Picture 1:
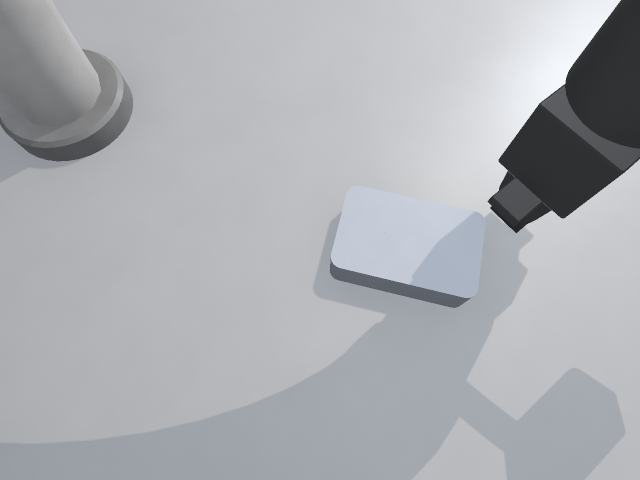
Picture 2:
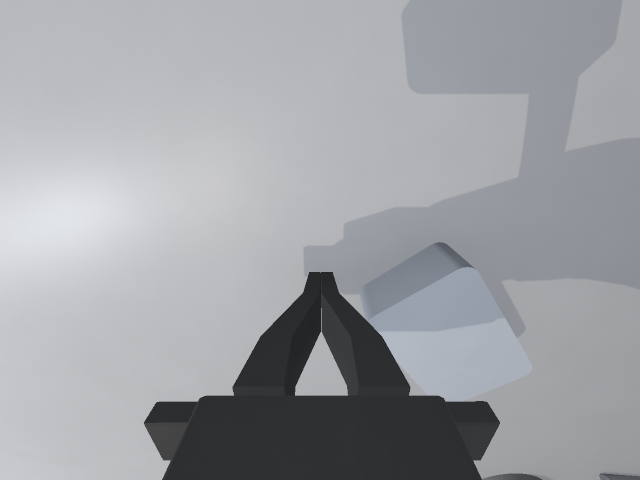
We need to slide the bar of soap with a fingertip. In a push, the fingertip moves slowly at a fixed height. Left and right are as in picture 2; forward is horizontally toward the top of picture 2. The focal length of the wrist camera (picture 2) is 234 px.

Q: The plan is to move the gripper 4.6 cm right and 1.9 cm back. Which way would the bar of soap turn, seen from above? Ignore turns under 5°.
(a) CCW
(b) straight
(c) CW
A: b

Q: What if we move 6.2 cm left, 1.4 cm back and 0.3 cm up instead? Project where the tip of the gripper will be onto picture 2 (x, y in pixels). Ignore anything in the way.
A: [207, 315]

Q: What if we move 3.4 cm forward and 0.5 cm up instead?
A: [321, 235]
